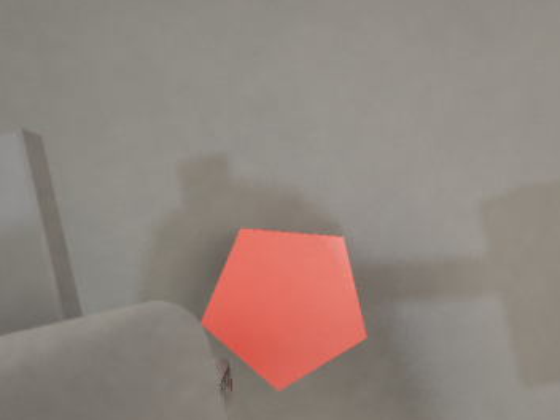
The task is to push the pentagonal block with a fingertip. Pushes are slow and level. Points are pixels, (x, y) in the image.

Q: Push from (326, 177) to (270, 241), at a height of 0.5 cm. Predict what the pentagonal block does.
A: It slides, and turns counterclockwise by about 20° (seen from above).
